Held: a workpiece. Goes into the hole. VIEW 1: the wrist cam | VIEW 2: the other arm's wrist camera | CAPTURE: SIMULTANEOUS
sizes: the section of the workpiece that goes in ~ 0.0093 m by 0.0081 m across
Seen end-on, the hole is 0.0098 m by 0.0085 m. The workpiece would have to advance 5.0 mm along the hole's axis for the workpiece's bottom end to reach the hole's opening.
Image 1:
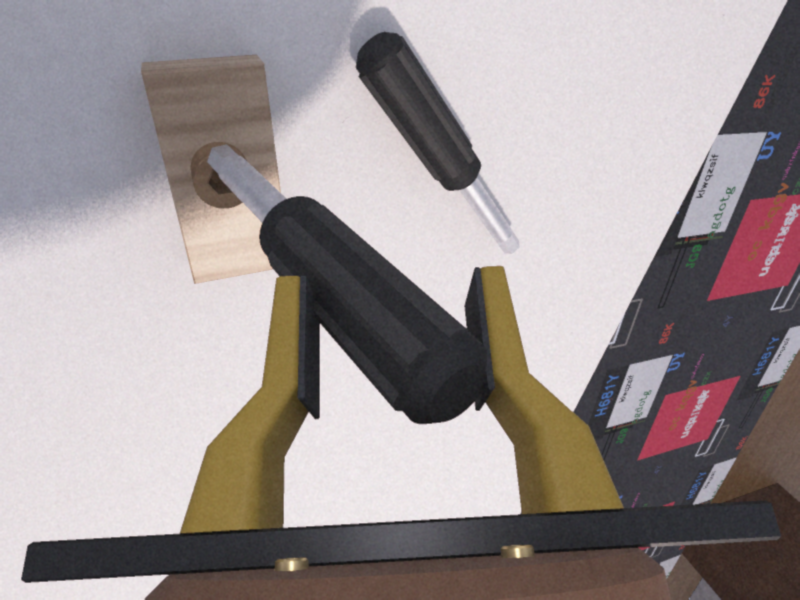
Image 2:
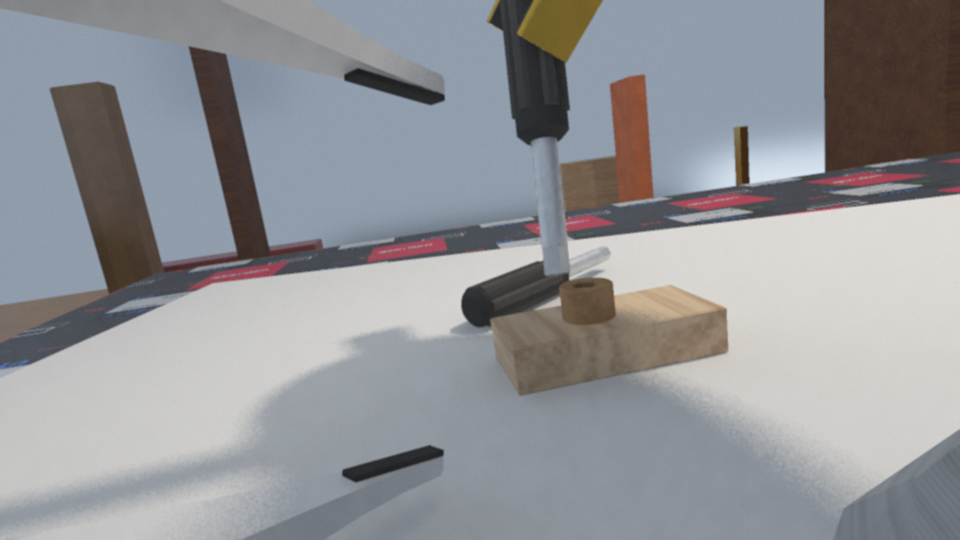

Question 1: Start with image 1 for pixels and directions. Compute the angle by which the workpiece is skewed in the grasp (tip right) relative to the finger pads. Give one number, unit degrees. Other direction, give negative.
-32
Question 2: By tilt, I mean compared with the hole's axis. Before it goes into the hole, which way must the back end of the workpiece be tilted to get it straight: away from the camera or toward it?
The back end must be tilted 6° toward the camera.
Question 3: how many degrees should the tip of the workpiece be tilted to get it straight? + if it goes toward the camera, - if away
-6°
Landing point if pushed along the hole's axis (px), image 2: (559, 288)
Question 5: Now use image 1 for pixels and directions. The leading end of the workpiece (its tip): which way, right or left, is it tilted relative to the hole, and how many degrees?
Left, 13°
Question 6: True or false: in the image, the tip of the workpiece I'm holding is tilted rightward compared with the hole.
False
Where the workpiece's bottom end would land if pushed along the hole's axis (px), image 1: (219, 152)
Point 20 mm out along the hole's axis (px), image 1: (231, 206)
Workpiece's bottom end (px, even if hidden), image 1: (221, 157)
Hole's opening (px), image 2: (585, 283)
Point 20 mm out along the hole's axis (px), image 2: (580, 229)
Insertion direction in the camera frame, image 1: [-0.36, -0.52, 0.77]
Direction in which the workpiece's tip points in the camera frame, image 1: [-0.57, -0.52, 0.64]
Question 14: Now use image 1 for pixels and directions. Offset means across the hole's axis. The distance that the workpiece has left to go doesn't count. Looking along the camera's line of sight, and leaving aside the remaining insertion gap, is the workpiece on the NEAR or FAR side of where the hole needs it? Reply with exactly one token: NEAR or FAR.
NEAR
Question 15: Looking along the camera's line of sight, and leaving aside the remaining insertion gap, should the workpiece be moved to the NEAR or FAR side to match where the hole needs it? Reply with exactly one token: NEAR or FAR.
FAR
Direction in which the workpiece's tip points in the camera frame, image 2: [0.10, 0.99, -0.04]
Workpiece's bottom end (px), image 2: (557, 275)
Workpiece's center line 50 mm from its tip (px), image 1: (292, 228)
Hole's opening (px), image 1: (223, 182)
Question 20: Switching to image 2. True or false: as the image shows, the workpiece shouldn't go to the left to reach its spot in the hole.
True
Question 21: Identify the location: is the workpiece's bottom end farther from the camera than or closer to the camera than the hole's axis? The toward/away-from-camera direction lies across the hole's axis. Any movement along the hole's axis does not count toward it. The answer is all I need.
Closer
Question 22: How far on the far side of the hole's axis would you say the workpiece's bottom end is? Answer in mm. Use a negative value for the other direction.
-2.7
